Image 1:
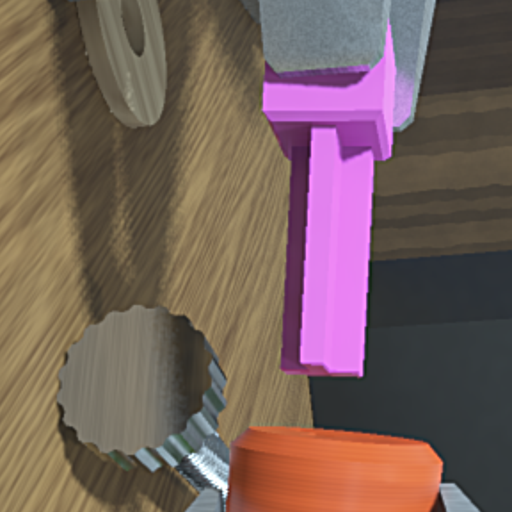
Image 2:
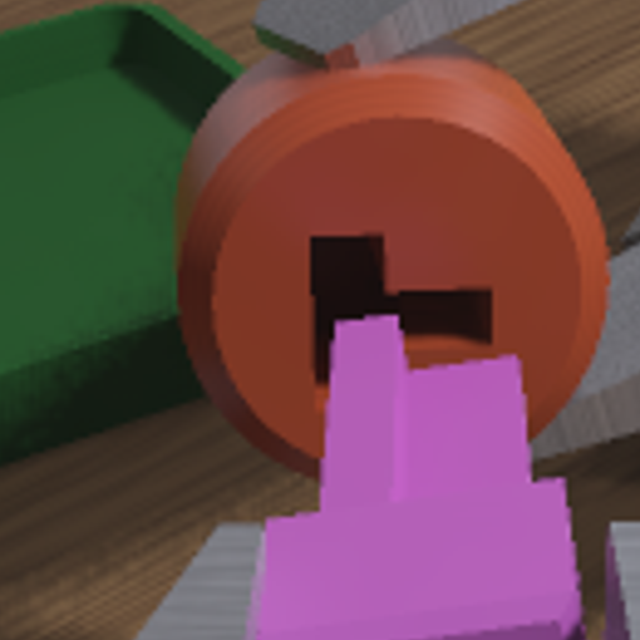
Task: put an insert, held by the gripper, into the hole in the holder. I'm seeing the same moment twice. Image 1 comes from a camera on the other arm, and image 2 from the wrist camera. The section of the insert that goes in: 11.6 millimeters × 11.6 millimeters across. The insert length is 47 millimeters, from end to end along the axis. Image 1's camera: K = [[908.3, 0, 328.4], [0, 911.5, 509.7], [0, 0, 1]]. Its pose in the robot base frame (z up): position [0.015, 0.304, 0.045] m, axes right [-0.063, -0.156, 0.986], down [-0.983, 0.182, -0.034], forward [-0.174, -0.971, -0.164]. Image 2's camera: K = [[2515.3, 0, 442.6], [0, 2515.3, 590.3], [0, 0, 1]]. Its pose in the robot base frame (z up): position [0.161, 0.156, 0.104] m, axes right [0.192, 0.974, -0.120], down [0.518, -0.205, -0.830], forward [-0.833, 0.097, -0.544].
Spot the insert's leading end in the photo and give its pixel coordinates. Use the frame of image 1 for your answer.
(317, 370)

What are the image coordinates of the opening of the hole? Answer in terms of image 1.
(327, 434)

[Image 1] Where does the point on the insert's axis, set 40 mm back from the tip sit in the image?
(332, 88)

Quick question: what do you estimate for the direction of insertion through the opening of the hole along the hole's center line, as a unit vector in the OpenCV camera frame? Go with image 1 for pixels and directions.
[-0.09, 0.99, 0.14]

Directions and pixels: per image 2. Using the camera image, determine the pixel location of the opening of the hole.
(402, 321)

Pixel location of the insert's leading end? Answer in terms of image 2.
(435, 388)

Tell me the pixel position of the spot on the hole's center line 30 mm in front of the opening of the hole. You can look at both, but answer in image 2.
(452, 474)

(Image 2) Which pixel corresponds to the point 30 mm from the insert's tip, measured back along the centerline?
(436, 598)

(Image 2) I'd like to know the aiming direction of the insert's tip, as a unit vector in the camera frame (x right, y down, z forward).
[-0.01, -0.47, 0.88]

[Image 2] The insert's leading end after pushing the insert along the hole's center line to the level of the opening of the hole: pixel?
(421, 346)

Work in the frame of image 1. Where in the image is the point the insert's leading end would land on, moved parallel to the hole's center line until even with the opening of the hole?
(312, 433)

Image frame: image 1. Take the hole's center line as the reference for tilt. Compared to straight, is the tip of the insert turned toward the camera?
Yes

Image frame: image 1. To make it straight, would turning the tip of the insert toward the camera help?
No

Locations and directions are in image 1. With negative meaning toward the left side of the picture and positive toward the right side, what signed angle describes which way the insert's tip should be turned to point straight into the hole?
-2.1°

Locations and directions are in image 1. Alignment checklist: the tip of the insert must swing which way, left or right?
left

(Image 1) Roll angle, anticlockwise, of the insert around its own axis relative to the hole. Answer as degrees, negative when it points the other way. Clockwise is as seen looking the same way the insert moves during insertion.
8.4

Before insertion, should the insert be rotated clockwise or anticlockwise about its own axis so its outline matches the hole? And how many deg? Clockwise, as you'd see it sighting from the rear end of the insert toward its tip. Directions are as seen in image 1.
clockwise, 8.4°

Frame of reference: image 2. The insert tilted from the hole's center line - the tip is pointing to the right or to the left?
right

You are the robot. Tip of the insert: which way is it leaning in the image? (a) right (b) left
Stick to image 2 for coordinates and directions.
a
